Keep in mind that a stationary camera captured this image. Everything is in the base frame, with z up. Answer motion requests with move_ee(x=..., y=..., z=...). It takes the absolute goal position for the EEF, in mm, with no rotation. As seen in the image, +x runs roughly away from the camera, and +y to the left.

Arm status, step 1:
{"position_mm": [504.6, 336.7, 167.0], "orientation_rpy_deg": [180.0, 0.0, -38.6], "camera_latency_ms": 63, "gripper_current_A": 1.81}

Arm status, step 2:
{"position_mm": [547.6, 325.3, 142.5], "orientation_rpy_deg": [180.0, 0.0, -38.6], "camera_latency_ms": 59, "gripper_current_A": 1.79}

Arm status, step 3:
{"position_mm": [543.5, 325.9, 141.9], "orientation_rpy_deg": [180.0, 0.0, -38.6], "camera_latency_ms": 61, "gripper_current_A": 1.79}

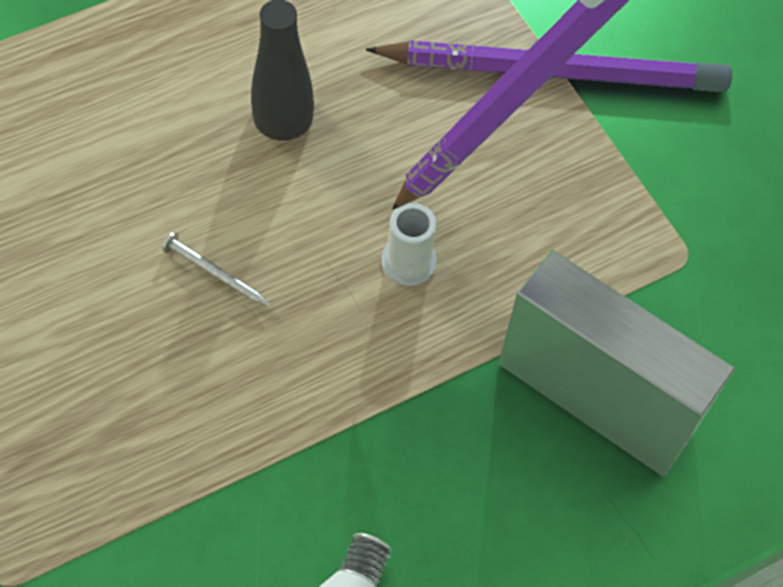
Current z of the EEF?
141.9 mm

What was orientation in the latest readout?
[180.0, 0.0, -38.6]

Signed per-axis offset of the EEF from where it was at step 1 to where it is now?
[38.9, -10.8, -25.1]
